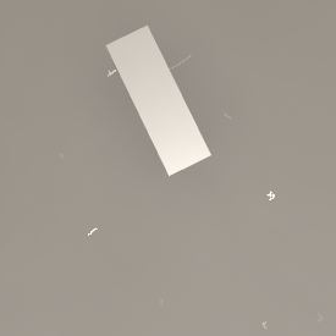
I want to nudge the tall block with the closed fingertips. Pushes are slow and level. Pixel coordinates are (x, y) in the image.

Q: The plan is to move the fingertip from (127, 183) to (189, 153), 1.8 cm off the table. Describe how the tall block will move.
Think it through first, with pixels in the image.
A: In the image, it goes mostly right.
The center of mass is at (159, 103).
The push's line passes below the center of mass.
Pushing right, below the center of mass, turns it counterclockwise.
Answer: It slides, and turns counterclockwise by about 35° (seen from above).
